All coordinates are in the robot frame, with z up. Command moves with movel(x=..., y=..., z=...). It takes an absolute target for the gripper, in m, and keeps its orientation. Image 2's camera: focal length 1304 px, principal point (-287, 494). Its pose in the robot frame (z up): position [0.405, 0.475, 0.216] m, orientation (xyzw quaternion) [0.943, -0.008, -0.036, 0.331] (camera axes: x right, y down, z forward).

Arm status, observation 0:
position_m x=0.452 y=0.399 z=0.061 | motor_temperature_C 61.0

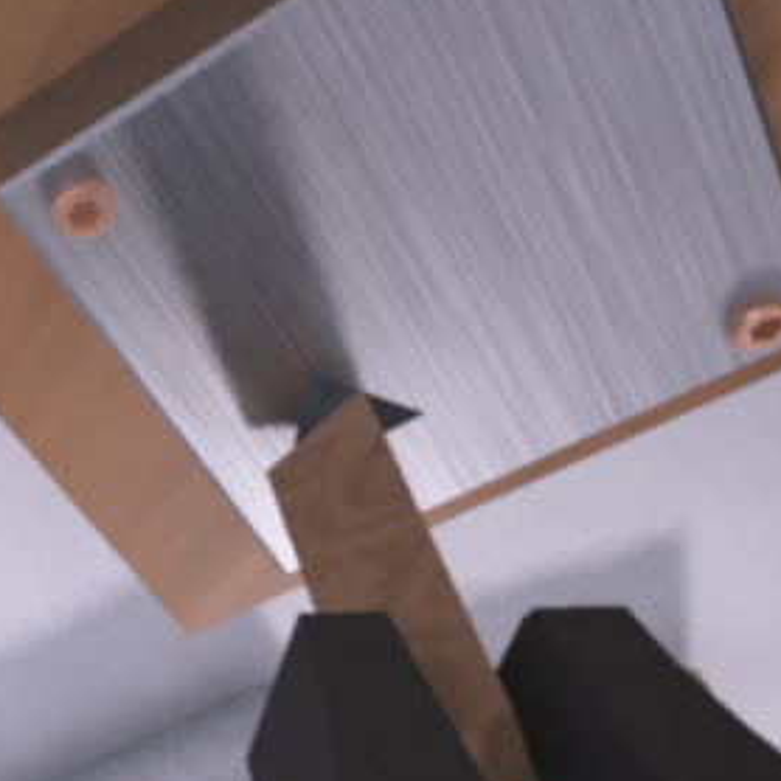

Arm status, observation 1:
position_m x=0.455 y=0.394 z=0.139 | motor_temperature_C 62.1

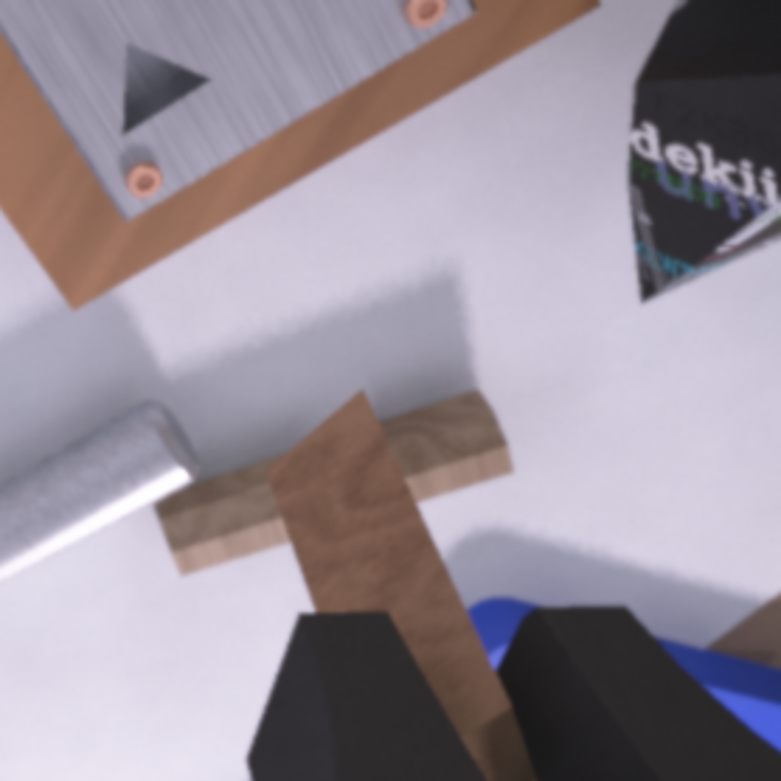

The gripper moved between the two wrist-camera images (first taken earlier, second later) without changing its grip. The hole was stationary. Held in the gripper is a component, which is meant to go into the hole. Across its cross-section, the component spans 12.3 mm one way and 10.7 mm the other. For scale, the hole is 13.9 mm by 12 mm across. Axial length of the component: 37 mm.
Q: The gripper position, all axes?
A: x=0.455 y=0.394 z=0.139
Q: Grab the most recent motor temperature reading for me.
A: 62.1 C
